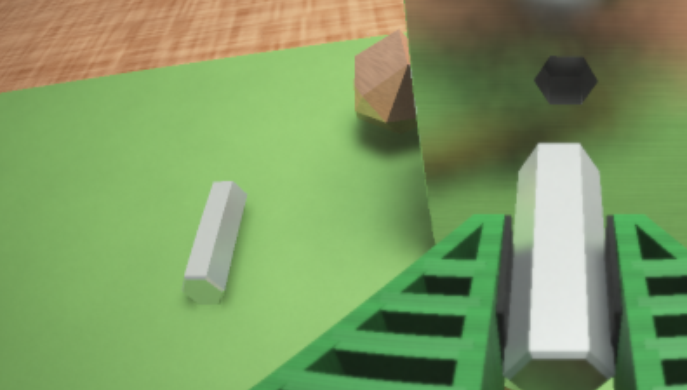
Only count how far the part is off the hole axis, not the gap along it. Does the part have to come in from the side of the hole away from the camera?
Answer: No

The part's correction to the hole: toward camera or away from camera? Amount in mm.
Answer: Away from camera, 3.2 mm.

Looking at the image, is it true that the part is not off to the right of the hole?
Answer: Yes
